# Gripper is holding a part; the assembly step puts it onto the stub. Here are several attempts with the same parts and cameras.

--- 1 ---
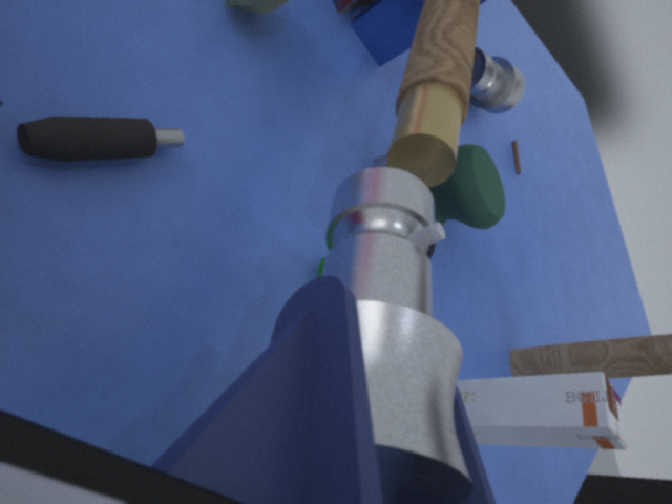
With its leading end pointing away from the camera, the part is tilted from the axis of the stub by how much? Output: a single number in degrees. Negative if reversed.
6

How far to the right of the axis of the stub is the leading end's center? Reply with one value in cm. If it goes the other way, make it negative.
-0.80
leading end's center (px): [382, 208]
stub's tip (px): [420, 162]
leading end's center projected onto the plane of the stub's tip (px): [391, 171]

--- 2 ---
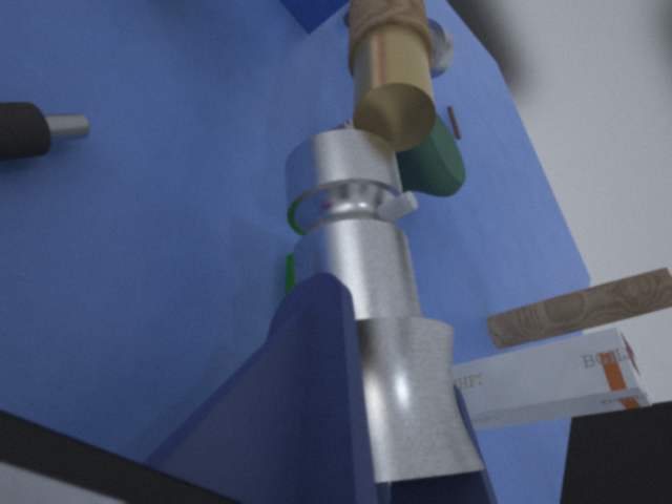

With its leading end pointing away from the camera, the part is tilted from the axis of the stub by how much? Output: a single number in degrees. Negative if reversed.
-9

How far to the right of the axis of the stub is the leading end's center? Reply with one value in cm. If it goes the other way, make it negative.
-1.40
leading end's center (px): [340, 168]
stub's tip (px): [394, 120]
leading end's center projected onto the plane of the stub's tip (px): [341, 155]

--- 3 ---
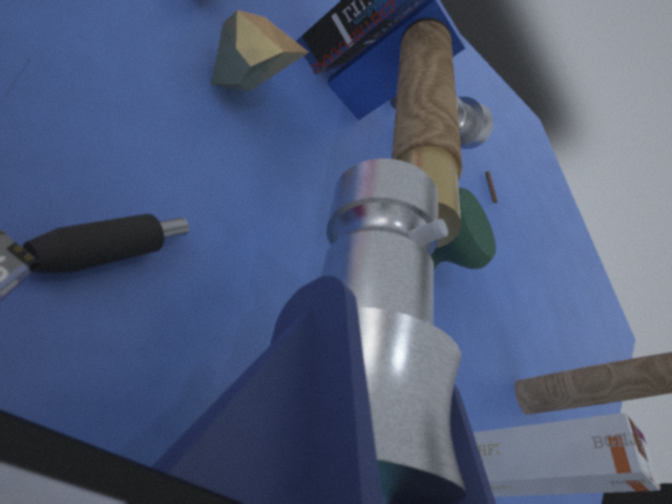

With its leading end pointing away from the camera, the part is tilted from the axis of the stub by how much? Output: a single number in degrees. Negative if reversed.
-3

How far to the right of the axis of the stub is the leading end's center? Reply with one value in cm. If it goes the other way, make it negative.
-1.23
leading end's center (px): [385, 198]
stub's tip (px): [425, 226]
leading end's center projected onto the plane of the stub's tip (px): [385, 196]

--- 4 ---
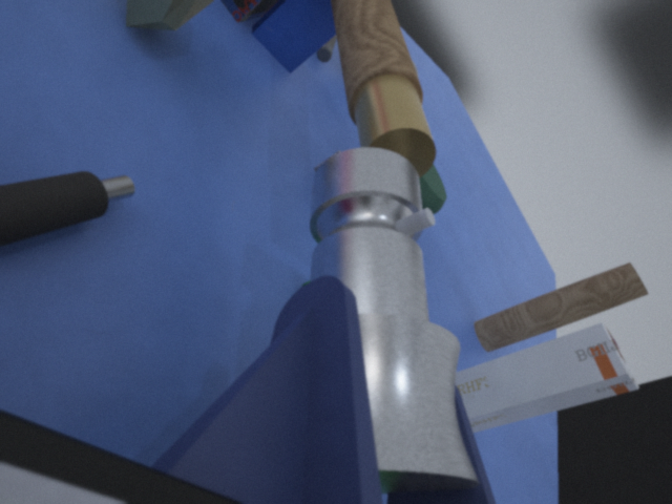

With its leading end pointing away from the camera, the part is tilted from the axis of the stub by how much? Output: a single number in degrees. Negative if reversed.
-3

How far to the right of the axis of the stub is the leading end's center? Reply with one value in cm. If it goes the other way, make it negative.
-1.10
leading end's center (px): [365, 186]
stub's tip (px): [399, 158]
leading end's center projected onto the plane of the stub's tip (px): [362, 171]

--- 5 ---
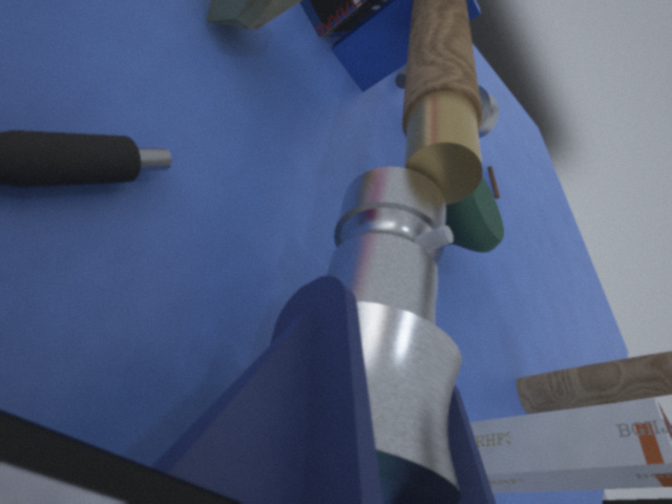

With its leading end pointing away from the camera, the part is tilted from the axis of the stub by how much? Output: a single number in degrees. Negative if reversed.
0

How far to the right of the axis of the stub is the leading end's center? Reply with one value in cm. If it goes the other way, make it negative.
-1.32
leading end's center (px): [393, 207]
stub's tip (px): [442, 175]
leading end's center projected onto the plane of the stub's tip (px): [393, 205]

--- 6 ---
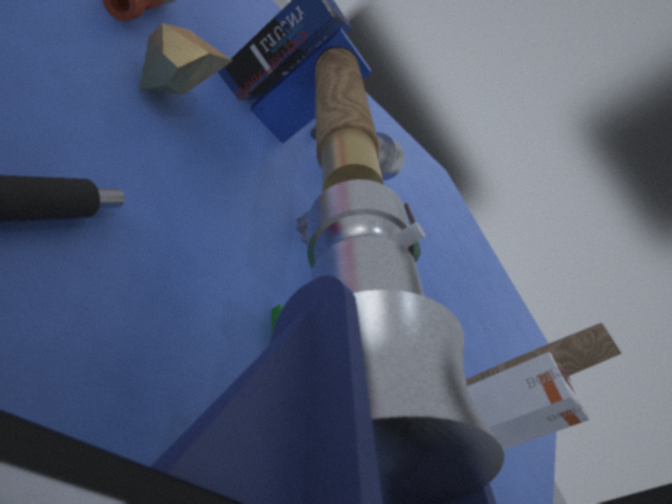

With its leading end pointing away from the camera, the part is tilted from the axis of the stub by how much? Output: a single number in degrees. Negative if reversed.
0

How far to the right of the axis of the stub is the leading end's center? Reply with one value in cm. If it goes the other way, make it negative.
-0.02
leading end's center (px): [356, 221]
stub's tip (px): [353, 191]
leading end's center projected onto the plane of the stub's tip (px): [352, 190]

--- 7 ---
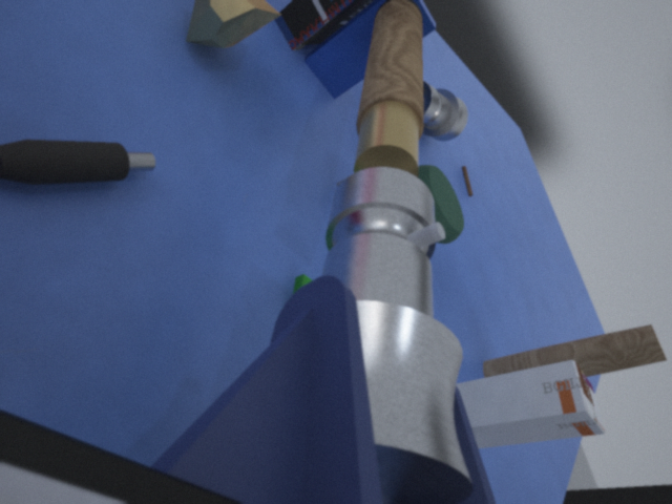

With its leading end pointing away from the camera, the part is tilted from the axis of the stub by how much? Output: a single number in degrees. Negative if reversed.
0

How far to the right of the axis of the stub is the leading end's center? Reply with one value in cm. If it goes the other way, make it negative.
0.00
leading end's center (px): [382, 208]
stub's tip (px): [385, 172]
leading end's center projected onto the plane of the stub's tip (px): [385, 172]

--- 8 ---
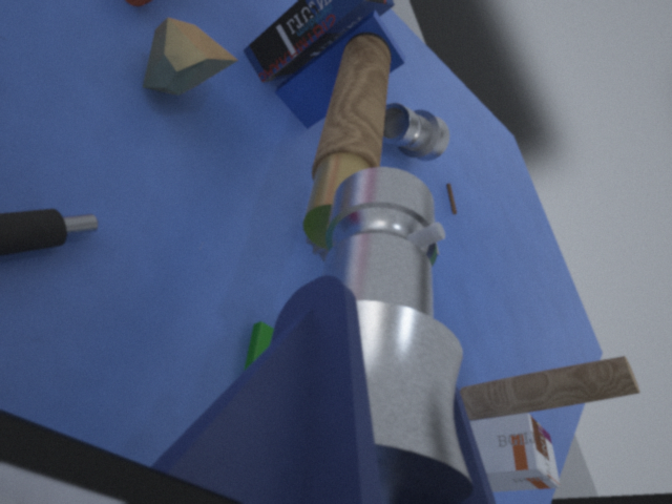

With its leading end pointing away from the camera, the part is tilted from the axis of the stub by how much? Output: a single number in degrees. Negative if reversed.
0

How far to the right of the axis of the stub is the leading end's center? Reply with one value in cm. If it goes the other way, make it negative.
1.36
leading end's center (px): [382, 208]
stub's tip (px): [335, 229]
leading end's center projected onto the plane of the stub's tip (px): [382, 205]
